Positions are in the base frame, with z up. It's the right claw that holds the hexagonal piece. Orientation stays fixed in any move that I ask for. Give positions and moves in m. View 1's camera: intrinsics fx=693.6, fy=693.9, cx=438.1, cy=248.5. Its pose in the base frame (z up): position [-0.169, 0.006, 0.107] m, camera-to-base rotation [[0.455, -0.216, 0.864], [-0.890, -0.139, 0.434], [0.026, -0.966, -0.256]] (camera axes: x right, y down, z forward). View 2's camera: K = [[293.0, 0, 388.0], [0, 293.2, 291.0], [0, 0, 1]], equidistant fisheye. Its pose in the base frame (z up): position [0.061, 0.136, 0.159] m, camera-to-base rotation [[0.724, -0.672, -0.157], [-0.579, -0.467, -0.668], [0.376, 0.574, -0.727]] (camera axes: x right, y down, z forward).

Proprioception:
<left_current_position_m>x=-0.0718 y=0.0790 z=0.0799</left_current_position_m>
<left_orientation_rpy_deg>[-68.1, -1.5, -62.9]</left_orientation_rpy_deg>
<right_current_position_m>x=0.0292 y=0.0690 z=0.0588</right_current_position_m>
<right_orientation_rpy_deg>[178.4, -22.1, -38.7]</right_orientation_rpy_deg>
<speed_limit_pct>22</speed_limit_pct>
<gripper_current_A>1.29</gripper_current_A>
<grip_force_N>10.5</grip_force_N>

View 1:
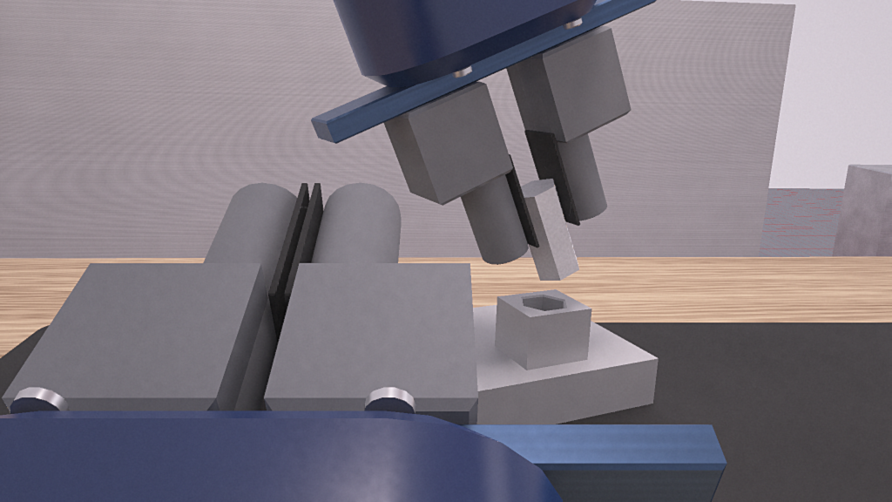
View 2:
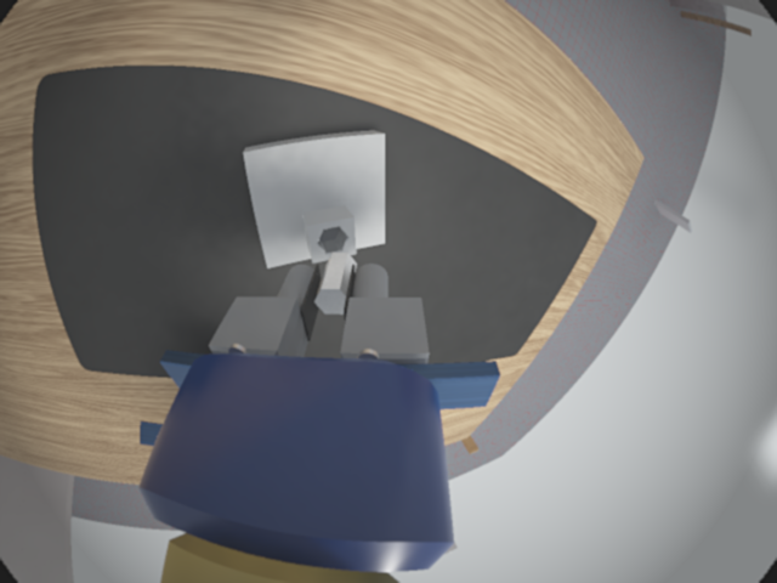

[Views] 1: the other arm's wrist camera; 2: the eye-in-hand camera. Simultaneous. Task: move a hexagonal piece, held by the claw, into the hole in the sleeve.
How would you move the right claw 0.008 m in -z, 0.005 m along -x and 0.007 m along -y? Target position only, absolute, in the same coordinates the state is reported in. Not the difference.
x=0.0242 y=0.0620 z=0.0508
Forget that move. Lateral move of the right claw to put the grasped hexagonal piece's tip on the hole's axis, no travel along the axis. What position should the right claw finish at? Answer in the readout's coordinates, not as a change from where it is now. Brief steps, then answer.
Now at x=0.0292 y=0.0690 z=0.0588
Move by x=0.0035 y=0.0052 z=0.0000
x: 0.0292 + 0.0035 = 0.0327
y: 0.0690 + 0.0052 = 0.0742
z: 0.0588 + 0.0000 = 0.0588
Answer: x=0.0327 y=0.0742 z=0.0588
